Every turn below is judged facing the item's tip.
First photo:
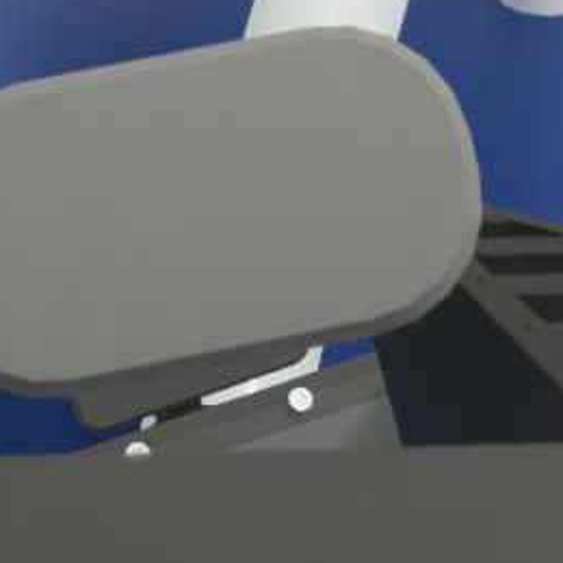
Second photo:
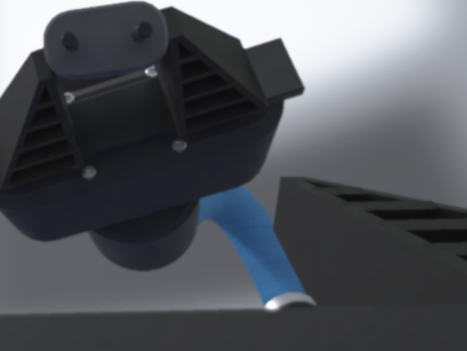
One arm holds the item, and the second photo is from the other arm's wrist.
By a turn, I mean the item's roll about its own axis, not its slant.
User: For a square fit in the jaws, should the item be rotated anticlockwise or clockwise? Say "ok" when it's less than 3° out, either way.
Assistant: anticlockwise
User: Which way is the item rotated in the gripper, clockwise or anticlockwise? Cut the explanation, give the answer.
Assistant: clockwise
